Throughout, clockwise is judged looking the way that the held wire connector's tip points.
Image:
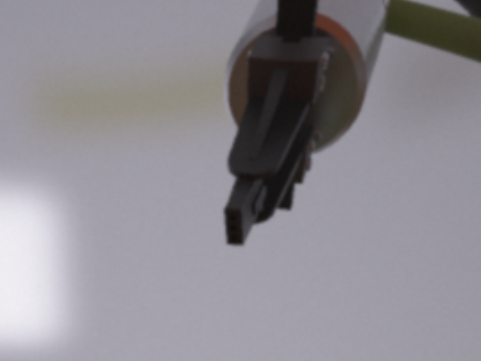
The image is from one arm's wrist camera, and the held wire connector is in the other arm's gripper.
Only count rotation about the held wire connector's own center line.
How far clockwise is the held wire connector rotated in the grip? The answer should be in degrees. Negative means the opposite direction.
6
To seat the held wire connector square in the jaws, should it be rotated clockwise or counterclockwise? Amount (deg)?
counterclockwise, 6°
